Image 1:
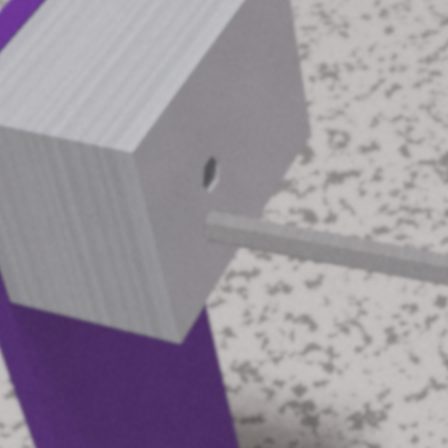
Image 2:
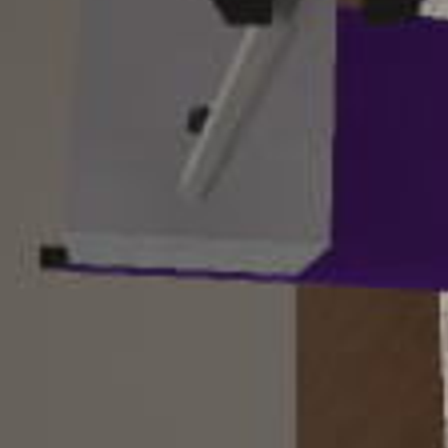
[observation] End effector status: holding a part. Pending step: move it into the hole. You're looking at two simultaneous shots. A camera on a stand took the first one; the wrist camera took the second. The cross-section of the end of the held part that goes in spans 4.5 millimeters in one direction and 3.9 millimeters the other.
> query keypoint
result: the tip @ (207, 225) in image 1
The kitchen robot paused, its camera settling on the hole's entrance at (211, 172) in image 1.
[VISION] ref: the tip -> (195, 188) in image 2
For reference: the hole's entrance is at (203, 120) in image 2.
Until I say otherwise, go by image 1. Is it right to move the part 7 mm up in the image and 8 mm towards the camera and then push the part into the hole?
No. That move goes the wrong way. Swing the part's rear end 7° towards the camera, pivoting on its tip. Move the part 7 mm up in the image and 8 mm away from the camera. Then slide it straight in.
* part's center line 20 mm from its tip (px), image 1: (346, 251)
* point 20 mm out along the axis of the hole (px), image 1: (338, 199)
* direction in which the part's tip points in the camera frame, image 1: [-0.97, -0.16, 0.20]
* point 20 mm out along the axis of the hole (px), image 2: (217, 75)
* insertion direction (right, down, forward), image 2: [-0.17, 0.04, 0.98]
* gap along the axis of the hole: 5 mm
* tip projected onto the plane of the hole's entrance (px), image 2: (192, 196)
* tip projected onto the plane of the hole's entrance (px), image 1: (175, 218)
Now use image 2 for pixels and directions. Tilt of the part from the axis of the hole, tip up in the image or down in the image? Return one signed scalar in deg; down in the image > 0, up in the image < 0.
+6
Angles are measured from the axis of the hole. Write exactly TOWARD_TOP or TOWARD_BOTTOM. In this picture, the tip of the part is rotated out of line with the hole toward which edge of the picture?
TOWARD_BOTTOM
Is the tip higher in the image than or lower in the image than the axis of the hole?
lower
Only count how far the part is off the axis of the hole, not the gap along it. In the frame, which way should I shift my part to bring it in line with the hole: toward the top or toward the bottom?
top
